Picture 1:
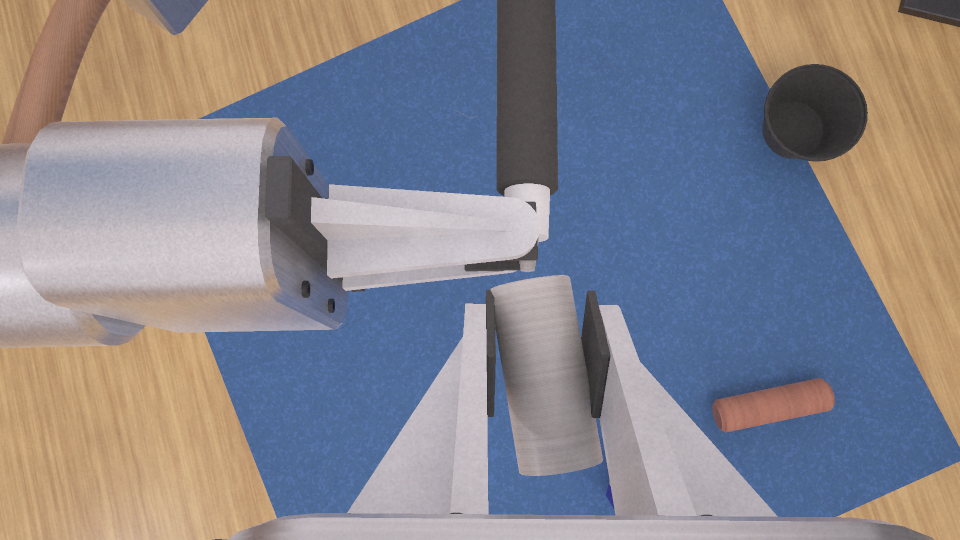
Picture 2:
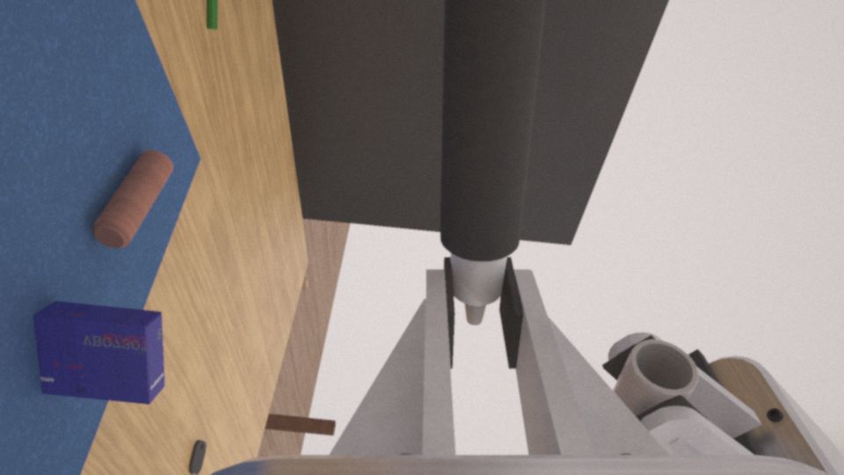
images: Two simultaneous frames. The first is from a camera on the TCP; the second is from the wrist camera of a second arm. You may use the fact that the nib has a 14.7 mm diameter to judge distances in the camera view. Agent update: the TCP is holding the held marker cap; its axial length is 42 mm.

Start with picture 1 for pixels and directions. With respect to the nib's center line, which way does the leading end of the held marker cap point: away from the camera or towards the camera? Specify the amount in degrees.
towards, 4 degrees
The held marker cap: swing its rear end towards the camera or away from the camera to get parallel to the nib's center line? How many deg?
towards, 4 degrees
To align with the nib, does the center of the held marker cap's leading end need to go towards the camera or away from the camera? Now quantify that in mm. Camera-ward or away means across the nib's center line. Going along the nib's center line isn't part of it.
away, 54.2 mm
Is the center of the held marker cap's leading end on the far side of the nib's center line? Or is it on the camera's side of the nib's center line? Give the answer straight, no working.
camera's side
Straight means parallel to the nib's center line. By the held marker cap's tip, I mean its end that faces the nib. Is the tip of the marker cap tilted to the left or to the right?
The tip is tilted to the left.
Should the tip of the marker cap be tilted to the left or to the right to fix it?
The tip should be tilted to the right.
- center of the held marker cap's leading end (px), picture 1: (529, 283)
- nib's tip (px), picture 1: (527, 270)
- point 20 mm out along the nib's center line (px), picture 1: (528, 334)
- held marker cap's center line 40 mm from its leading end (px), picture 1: (559, 459)
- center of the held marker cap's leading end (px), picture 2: (664, 365)
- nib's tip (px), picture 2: (474, 320)
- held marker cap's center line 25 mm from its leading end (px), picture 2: (637, 412)
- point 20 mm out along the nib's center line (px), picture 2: (471, 372)
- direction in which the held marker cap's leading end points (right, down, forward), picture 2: [0.05, -0.74, -0.67]
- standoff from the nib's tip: 13.5 mm
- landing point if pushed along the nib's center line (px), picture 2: (675, 329)
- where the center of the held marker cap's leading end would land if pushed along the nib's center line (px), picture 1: (528, 226)
